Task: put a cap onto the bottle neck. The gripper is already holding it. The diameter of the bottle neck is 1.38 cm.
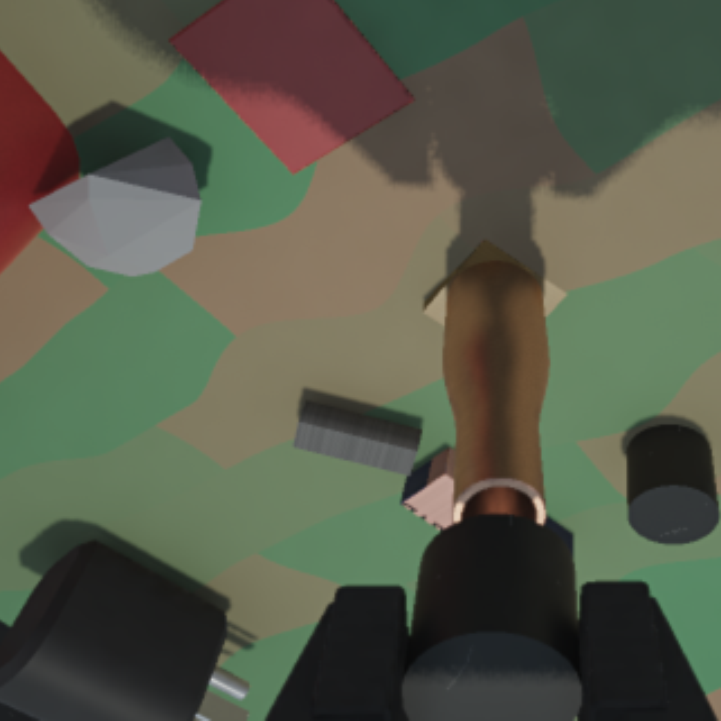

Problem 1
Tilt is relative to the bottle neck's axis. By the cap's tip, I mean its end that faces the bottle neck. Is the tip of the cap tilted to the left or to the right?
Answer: The tip is tilted to the right.
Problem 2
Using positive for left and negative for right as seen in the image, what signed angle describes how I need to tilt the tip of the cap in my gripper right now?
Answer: 2.8°
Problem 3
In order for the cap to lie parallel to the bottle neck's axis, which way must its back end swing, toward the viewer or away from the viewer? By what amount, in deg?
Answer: Away, 0.3°
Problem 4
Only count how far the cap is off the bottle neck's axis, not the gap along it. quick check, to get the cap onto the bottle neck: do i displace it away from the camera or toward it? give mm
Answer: away from the camera, 5.2 mm
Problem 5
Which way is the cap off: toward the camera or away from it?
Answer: Toward the camera, 5.2 mm.
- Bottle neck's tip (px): (499, 516)
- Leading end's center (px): (497, 571)
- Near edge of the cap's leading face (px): (496, 511)
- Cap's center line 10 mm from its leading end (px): (494, 639)
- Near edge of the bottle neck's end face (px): (498, 479)
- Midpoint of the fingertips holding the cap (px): (494, 643)
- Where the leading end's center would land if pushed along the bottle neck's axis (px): (496, 488)
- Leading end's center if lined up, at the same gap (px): (501, 600)
